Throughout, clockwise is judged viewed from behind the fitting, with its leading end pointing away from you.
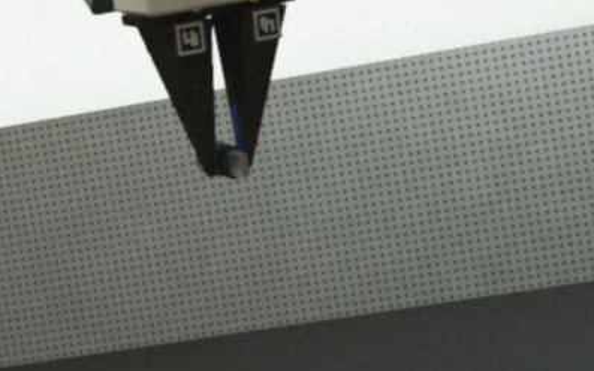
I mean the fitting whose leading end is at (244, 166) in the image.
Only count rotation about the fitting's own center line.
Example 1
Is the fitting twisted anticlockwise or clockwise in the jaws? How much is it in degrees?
clockwise, 4°
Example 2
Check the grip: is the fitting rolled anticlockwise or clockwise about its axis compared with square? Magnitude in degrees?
clockwise, 4°
